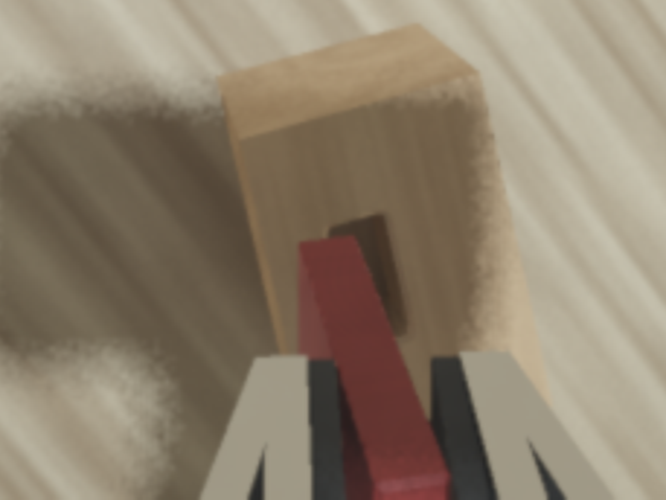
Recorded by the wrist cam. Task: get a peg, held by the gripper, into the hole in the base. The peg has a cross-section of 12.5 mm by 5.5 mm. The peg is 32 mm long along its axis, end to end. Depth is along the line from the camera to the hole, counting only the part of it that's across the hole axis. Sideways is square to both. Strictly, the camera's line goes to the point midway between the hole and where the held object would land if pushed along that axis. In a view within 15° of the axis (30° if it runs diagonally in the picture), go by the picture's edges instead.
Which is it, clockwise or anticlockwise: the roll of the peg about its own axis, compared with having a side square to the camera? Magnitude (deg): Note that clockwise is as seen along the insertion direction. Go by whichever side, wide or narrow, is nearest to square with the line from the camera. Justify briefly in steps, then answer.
Across its leading end, its midline runs from (301, 298) to (349, 292)
Square to the camera, that would run from (302, 304) to (348, 286)
So it's rolled about 16° clockwise
So: 16° clockwise
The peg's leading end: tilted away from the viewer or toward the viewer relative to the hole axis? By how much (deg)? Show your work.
If it were straight, the peg would be seen about 24° from end-on
It's seen about 35° from end-on
Its rear end leans 35 - 24 = 11° away from the viewer, so its leading end points toward the viewer
So: 11° toward
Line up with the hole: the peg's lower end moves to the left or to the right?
Right
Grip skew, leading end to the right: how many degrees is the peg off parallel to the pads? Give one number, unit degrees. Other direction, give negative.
-9
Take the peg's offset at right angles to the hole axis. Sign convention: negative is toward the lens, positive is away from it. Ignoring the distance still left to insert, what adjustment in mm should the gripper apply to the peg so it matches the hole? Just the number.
5.5
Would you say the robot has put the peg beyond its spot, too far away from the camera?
No
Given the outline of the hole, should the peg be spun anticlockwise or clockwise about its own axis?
Anticlockwise
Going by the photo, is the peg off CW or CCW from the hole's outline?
It's off 11° CW.
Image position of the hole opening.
(369, 283)
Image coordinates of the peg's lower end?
(325, 295)
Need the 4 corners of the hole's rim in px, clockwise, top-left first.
(326, 230), (384, 213), (412, 335), (354, 353)
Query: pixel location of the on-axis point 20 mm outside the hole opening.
(416, 372)
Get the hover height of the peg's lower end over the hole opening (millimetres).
9.9
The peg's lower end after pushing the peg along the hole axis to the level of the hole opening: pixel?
(309, 256)
